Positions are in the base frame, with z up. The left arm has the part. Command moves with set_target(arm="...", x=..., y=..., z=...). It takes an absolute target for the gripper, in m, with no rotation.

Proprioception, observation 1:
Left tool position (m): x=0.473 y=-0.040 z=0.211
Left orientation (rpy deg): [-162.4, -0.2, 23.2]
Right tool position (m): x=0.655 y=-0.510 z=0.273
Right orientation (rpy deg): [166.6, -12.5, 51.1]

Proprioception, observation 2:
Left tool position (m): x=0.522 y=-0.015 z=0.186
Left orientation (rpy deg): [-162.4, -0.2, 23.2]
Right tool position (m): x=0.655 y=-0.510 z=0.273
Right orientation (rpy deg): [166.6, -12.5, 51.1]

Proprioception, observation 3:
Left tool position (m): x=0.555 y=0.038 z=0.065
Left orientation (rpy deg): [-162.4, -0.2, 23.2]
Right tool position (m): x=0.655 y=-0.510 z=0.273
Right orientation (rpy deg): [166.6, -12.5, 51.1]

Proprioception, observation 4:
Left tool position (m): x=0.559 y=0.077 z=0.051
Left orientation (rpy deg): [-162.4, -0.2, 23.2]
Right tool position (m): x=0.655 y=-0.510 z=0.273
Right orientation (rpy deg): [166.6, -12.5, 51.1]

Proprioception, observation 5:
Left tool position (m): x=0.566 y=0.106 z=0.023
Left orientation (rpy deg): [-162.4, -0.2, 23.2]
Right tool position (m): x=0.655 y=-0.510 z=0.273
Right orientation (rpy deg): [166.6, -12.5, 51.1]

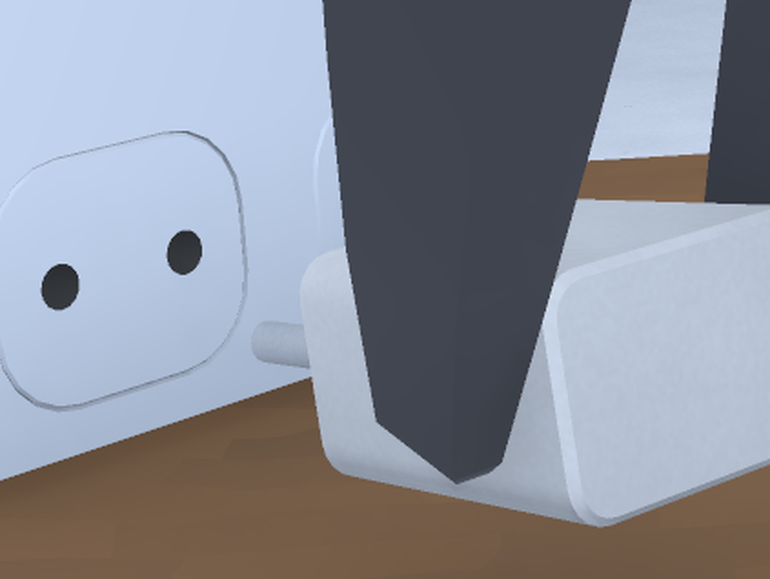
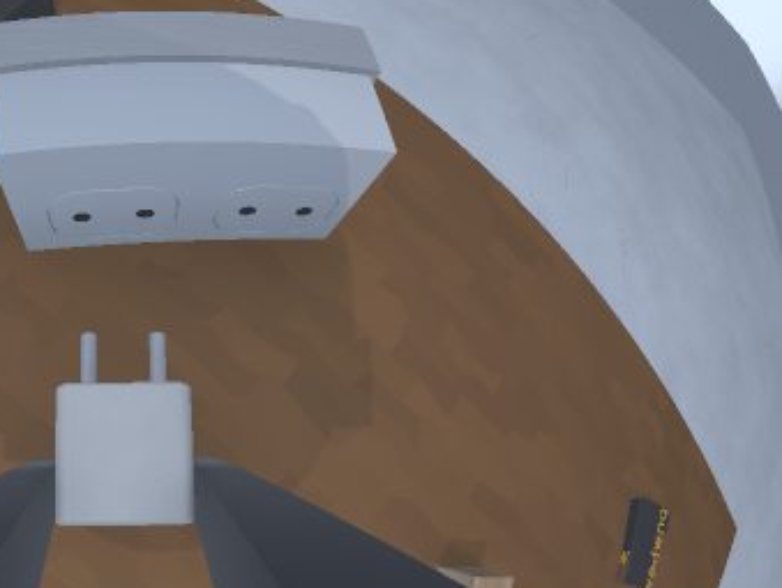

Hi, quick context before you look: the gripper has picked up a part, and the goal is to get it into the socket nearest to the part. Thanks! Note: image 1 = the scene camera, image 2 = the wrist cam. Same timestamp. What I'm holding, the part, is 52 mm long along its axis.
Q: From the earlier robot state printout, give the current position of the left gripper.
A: x=0.566 y=0.106 z=0.023
